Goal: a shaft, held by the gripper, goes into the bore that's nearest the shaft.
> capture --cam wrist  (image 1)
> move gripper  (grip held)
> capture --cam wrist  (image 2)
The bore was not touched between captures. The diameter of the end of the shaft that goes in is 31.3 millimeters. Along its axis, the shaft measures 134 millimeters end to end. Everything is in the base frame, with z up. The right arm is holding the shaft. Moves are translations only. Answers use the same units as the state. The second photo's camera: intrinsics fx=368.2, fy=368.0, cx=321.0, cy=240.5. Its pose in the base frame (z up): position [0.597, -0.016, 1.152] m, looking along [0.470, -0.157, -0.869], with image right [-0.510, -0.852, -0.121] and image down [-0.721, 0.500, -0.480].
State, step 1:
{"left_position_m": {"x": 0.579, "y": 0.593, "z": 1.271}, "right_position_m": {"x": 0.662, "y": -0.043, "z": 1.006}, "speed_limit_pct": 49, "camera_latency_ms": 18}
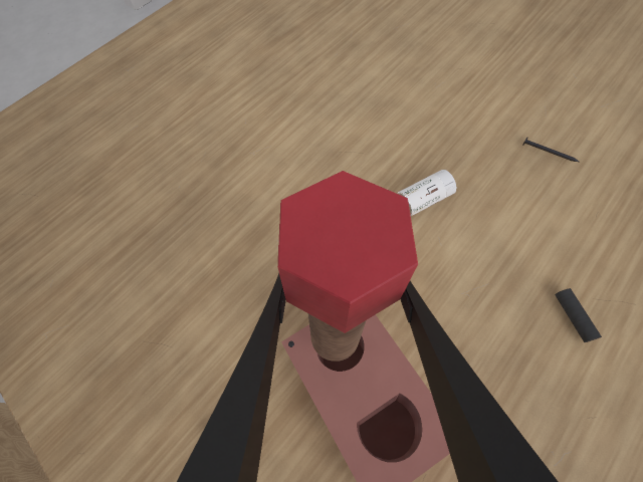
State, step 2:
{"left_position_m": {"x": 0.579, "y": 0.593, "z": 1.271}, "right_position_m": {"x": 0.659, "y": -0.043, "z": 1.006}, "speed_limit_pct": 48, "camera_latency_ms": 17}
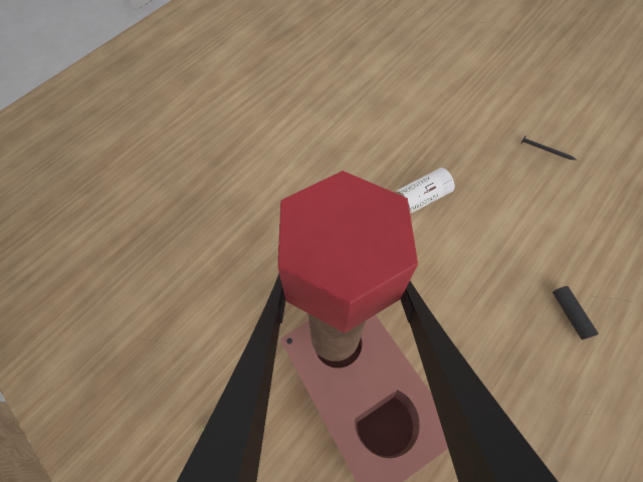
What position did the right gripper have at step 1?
{"x": 0.662, "y": -0.043, "z": 1.006}
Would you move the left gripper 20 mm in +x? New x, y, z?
{"x": 0.599, "y": 0.593, "z": 1.271}
